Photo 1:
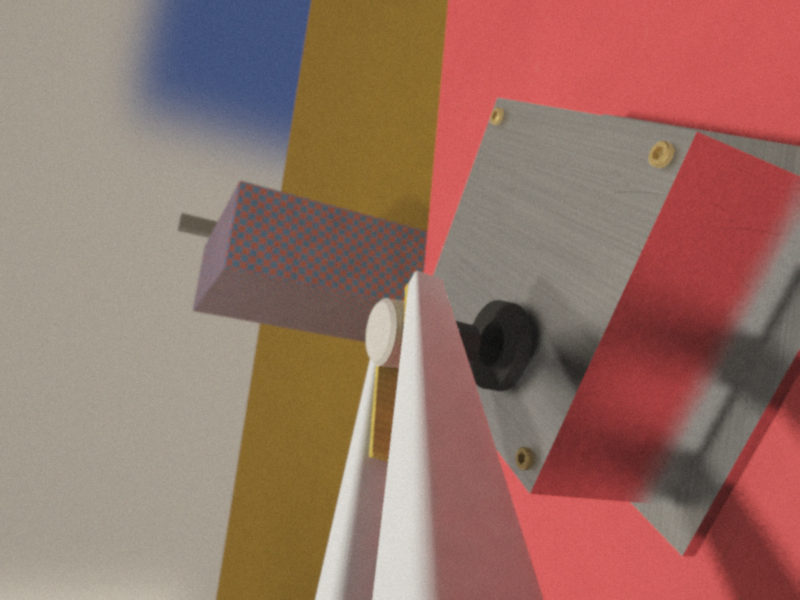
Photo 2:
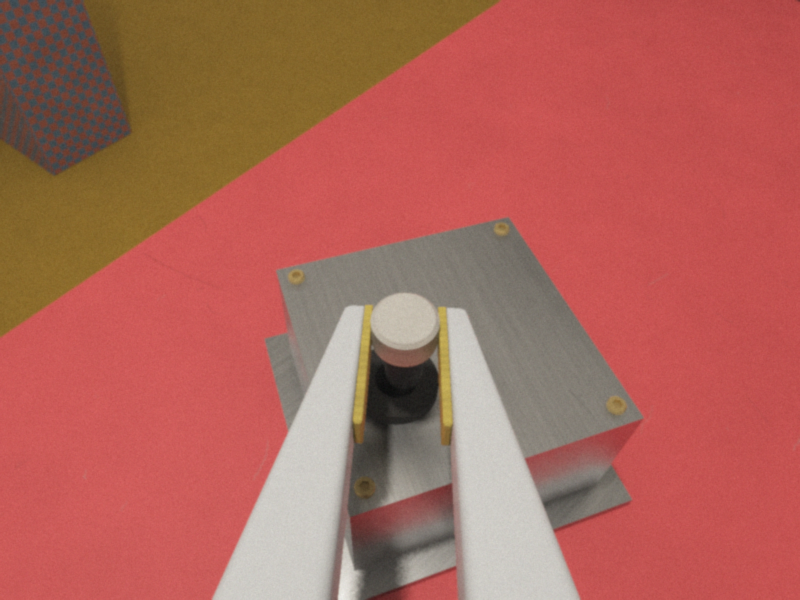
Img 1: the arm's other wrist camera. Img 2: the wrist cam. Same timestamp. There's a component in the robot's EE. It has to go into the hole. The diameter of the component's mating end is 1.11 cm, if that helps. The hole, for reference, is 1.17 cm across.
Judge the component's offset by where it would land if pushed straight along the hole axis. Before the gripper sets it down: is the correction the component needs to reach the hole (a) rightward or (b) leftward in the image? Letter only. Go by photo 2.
b

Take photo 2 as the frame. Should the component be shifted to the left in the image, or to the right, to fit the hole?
It should be shifted to the left.

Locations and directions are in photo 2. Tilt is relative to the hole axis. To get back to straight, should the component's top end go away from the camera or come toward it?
Away

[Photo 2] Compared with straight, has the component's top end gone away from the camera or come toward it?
Toward

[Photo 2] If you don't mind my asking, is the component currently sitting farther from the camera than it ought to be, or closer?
closer

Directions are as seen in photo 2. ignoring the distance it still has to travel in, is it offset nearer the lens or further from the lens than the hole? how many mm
nearer the lens, 3.1 mm
